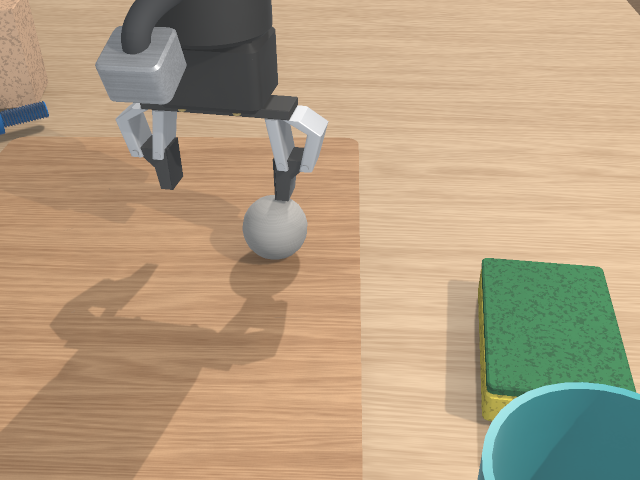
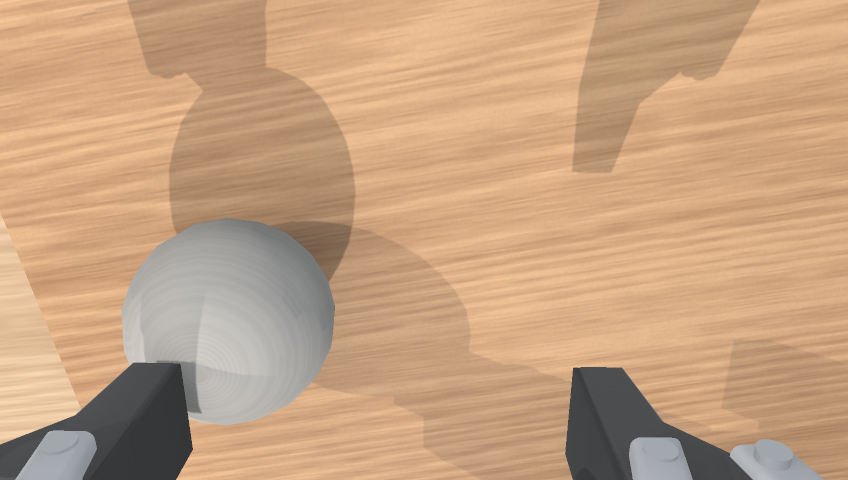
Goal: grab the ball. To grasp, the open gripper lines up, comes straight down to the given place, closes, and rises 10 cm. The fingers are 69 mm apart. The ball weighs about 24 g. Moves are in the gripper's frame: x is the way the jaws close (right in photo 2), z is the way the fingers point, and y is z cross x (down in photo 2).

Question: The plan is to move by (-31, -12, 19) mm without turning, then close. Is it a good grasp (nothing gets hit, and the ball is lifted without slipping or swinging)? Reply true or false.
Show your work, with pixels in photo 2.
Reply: Open fingertips: (61, 303) and (399, 306)
Their height above the table: 25 mm
Way in: clear.
The fingers overlap it by 17 mm from their tips.
Width at the pads: 41 mm
Once gripped, the pads press on it about 10° from head-on.
Weight: about 24 g
Center of mass: (233, 319), 5 mm horizontally from the middle of where it's gripped
The pads can hold that.
Answer: true
